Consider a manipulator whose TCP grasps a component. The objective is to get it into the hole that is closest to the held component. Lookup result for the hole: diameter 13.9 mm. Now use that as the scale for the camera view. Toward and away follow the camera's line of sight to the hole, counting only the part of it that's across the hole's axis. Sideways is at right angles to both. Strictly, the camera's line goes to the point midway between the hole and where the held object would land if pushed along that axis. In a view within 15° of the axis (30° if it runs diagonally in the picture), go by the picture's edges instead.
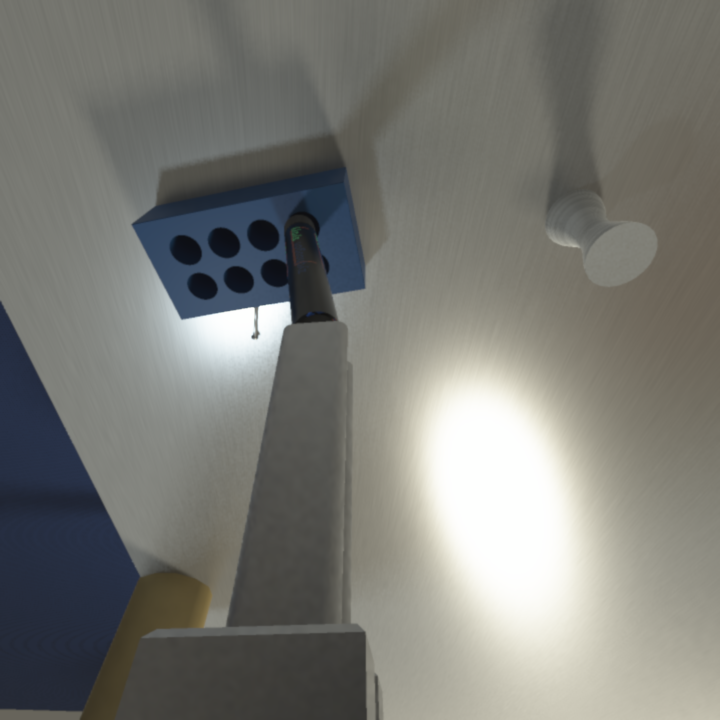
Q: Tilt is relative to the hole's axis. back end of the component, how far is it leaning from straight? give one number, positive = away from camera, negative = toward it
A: -5°

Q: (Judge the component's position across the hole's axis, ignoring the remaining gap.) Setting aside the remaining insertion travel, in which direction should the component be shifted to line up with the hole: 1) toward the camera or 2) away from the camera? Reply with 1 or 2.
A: 1

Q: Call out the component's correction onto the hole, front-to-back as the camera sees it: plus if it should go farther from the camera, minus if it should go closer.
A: -0.9 mm

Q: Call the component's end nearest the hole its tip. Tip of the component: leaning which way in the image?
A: Left

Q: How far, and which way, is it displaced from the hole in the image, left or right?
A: 1.4 mm left
